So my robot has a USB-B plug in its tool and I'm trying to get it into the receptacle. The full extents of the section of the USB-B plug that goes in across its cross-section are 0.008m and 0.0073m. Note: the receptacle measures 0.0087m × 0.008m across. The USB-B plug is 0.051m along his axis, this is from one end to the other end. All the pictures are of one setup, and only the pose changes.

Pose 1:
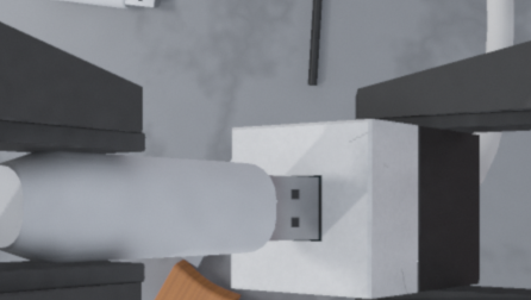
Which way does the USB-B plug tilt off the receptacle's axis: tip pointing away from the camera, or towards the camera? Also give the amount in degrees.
0°

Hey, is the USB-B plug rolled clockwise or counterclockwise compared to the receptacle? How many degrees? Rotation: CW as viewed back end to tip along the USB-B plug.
0°

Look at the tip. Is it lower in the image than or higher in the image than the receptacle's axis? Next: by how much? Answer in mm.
0.0 mm

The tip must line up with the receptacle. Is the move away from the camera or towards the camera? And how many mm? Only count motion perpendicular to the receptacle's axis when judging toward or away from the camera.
0.0 mm

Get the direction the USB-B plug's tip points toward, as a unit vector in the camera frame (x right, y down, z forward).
[0.67, 0.01, 0.75]

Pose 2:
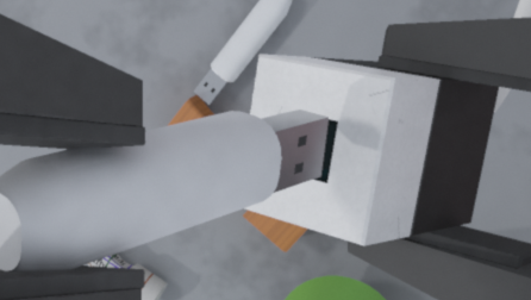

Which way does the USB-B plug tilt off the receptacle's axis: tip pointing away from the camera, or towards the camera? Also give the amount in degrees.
2° towards

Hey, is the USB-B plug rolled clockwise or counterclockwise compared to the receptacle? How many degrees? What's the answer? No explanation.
3° clockwise

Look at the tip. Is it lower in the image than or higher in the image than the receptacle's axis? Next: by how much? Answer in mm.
0.9 mm higher

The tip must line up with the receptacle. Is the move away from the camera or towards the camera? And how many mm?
3.3 mm away

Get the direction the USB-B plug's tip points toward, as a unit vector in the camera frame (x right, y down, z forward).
[0.68, -0.21, 0.70]

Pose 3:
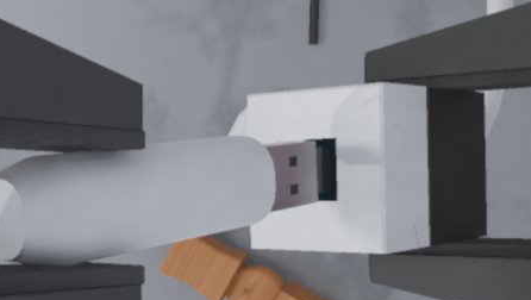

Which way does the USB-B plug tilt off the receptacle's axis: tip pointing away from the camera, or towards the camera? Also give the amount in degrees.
0°

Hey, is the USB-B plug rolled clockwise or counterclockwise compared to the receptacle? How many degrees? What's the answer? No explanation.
1° clockwise

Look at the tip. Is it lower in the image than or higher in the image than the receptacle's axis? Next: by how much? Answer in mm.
0.1 mm lower

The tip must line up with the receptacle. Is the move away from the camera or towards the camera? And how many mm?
1.5 mm away

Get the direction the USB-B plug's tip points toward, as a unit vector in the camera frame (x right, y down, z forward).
[0.66, -0.11, 0.74]

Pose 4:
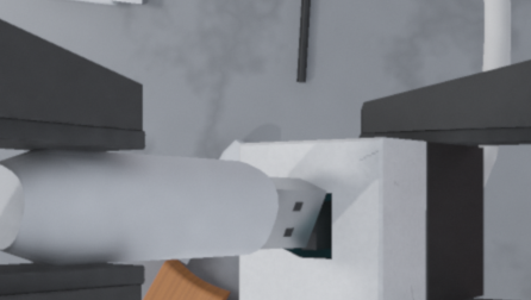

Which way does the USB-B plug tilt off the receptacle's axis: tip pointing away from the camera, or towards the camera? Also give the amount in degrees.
1° towards

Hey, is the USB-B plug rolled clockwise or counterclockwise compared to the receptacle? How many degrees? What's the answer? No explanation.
23° clockwise

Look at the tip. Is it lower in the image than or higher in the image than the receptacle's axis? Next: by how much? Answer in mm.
2.3 mm higher

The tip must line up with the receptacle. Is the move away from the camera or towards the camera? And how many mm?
1.0 mm towards

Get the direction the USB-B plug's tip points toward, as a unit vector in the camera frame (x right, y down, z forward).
[0.67, 0.01, 0.75]

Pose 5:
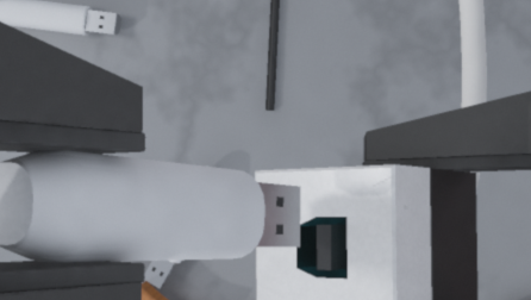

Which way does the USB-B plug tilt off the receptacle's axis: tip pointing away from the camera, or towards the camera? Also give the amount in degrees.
0°

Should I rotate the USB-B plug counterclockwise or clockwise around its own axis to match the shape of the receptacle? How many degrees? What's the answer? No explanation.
1° counterclockwise

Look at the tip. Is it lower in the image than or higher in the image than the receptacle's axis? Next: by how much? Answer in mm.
4.5 mm higher

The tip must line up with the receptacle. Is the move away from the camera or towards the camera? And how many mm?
1.5 mm towards

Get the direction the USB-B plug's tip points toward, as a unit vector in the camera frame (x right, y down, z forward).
[0.61, 0.04, 0.79]
